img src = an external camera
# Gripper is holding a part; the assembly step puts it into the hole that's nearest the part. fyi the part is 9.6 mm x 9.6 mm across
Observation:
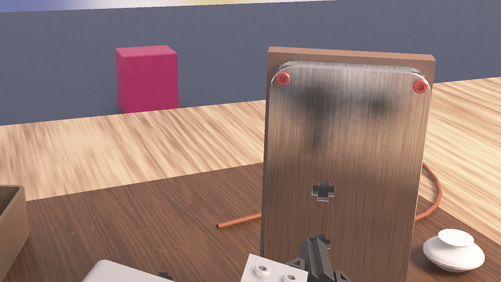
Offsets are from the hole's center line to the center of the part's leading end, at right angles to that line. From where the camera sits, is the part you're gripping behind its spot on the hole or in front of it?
In front
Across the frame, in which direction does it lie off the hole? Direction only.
left
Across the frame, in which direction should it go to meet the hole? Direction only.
right
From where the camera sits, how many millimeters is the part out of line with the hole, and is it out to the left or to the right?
4.0 mm, to the left
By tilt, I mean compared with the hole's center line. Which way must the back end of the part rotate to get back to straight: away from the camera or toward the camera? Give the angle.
Away from the camera, 14°
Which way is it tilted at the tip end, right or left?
left
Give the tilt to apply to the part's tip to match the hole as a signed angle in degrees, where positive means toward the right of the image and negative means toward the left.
+3°
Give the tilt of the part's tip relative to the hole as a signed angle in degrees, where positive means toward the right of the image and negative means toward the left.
-3°
